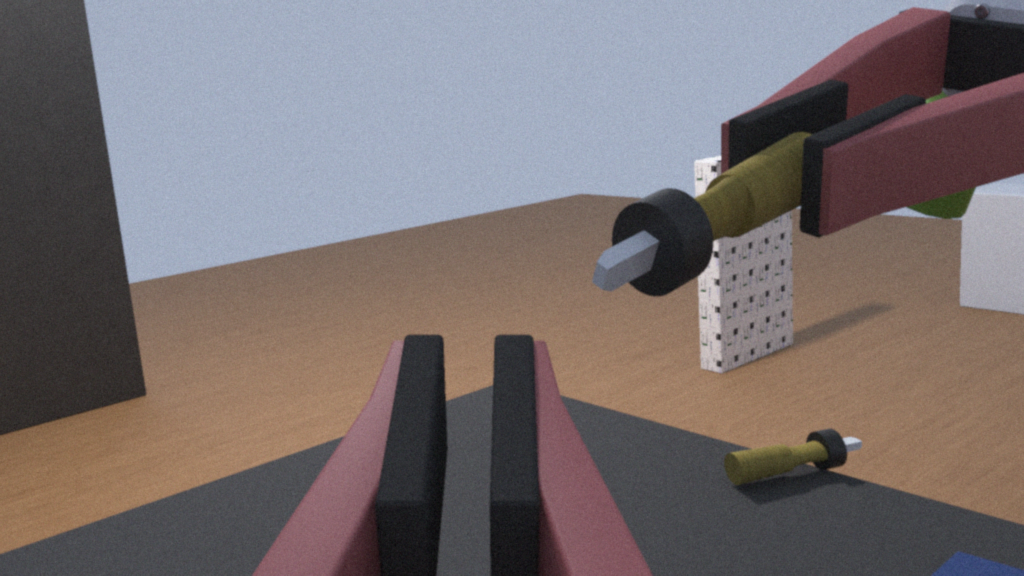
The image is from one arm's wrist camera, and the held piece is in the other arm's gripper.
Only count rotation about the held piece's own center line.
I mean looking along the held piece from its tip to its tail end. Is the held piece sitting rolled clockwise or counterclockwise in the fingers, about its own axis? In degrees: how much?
19° clockwise
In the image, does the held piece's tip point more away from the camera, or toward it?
toward
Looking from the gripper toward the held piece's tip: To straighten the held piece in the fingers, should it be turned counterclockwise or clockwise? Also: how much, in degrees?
19° clockwise
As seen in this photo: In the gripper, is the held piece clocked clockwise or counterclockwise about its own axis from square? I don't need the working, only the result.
clockwise
